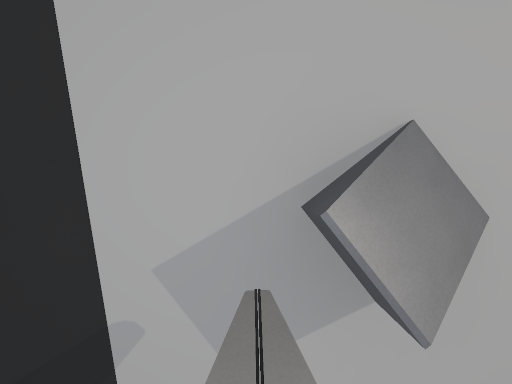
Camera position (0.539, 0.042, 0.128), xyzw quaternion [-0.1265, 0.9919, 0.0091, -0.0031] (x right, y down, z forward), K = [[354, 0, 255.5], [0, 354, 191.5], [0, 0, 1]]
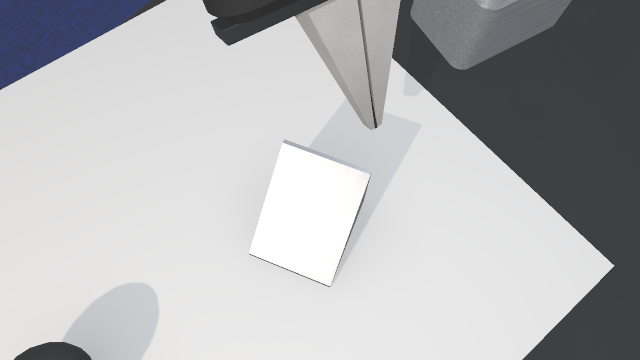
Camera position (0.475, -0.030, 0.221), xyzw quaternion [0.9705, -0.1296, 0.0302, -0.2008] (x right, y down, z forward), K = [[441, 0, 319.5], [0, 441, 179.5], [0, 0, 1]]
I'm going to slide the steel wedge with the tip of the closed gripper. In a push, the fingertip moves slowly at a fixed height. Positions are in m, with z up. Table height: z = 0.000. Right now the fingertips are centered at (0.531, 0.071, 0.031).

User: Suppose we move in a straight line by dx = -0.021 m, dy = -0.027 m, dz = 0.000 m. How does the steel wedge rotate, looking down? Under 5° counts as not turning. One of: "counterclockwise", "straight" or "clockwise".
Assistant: clockwise

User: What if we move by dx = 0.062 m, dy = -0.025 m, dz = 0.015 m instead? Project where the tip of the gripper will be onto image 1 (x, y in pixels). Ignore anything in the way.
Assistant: (23, 147)
